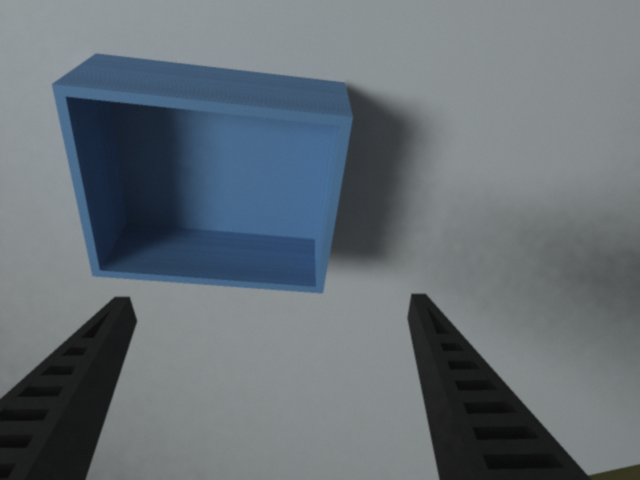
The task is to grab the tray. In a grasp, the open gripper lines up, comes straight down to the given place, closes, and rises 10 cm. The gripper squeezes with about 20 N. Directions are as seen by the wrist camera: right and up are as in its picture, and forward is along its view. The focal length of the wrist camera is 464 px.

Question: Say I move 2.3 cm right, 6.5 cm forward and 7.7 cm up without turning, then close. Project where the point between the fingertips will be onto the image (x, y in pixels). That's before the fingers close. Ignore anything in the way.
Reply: [344, 99]

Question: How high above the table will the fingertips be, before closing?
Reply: 2.2 cm

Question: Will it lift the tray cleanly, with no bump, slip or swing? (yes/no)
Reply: no

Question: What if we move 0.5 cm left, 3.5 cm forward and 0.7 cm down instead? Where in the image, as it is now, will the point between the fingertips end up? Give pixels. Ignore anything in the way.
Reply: [269, 312]

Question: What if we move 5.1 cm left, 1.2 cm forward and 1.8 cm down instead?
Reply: [109, 360]
